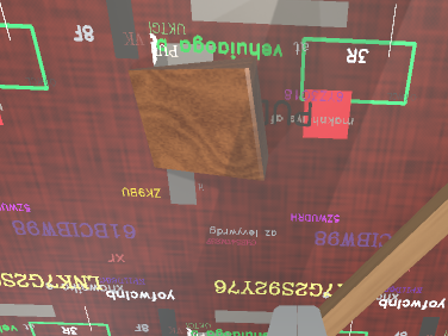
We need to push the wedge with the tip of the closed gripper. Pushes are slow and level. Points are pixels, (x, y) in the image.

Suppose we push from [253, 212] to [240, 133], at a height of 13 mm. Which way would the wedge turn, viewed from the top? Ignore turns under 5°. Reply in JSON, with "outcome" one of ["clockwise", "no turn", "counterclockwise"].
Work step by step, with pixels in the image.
In the image, it goes mostly up.
The center of mass is at [216, 119].
The push's line passes right of the center of mass.
Pushing up, right of the center of mass, turns it counterclockwise.
Answer: {"outcome": "counterclockwise"}
